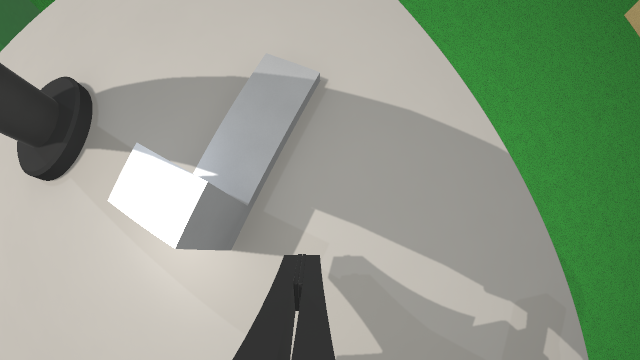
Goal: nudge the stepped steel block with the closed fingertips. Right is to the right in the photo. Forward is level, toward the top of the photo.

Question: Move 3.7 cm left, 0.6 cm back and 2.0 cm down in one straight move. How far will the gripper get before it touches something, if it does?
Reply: All the way
